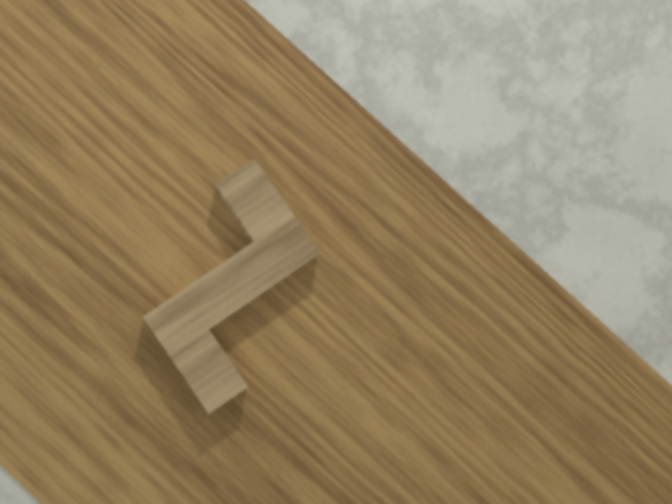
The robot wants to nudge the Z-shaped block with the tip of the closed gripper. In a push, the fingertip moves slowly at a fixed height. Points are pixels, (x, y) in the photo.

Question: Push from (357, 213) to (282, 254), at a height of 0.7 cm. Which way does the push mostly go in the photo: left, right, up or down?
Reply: left

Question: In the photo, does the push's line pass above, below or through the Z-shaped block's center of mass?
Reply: Through it

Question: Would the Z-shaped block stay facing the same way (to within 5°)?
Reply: Yes.
